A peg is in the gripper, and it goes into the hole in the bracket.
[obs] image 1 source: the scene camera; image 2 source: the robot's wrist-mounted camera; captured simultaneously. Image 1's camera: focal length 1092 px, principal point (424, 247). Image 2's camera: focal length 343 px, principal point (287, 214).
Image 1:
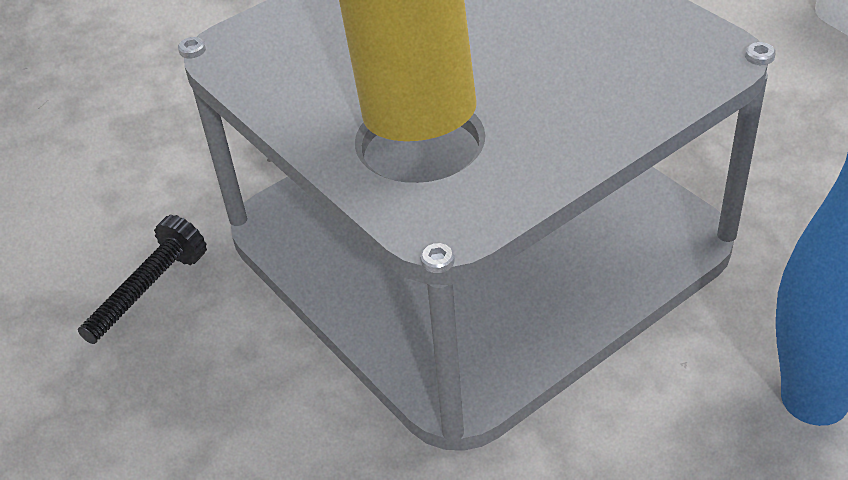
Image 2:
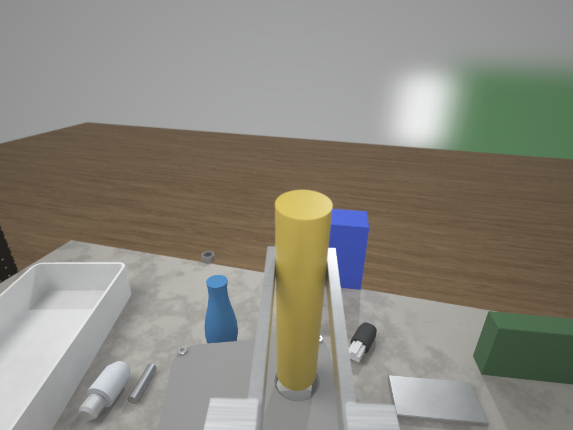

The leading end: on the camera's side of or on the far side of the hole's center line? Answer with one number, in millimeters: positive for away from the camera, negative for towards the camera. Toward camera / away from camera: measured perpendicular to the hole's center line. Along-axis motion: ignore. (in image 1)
+0.3

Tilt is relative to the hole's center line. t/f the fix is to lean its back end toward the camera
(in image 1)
true

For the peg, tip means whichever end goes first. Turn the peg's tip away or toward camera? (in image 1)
away

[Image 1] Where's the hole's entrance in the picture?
(419, 138)

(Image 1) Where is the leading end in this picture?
(419, 108)

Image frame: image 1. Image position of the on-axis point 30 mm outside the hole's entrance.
(408, 20)

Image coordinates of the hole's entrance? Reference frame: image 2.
(297, 380)

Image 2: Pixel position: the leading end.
(296, 371)

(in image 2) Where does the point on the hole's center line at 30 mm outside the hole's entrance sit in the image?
(298, 344)

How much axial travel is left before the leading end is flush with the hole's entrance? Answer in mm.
7.9 mm

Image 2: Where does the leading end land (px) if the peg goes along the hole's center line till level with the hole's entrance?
(296, 380)

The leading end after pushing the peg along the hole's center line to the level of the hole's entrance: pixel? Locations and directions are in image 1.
(421, 137)

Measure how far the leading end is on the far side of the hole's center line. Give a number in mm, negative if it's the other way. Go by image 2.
0.0
